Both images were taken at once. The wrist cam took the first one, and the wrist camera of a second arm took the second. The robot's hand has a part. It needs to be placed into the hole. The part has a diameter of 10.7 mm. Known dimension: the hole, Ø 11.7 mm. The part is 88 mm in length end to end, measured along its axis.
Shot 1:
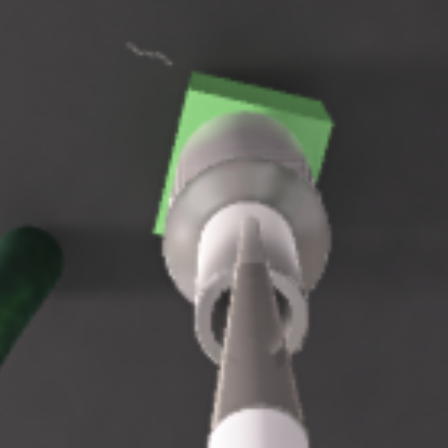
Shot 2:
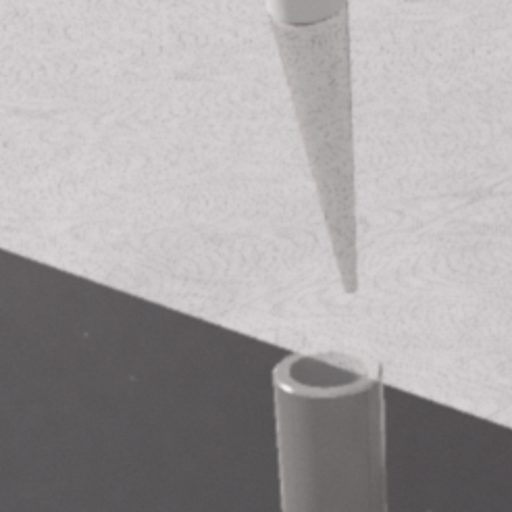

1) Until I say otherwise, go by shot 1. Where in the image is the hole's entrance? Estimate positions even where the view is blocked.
(251, 320)
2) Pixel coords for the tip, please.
(250, 222)
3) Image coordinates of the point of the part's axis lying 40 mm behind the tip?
(256, 390)
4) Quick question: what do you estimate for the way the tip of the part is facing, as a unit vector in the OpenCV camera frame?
[0.07, -0.61, 0.79]
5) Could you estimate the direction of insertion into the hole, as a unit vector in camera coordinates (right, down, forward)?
[0.08, -0.33, 0.94]
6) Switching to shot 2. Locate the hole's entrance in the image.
(327, 369)
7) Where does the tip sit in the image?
(351, 289)
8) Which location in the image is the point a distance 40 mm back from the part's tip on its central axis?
(318, 72)
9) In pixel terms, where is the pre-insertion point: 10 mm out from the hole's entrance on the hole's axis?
(324, 308)
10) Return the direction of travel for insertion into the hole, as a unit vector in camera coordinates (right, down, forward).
[0.07, 0.90, 0.44]
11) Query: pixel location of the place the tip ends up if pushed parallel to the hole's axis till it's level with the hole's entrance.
(352, 326)
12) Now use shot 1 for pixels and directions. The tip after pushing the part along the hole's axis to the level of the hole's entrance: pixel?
(249, 214)
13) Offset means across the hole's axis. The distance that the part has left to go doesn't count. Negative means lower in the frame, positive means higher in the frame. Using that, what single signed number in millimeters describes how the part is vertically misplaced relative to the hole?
+15.1 mm
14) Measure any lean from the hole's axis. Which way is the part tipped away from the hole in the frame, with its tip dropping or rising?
rising
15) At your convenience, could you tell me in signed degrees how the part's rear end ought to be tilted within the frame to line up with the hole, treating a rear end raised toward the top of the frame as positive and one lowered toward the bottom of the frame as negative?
+18°
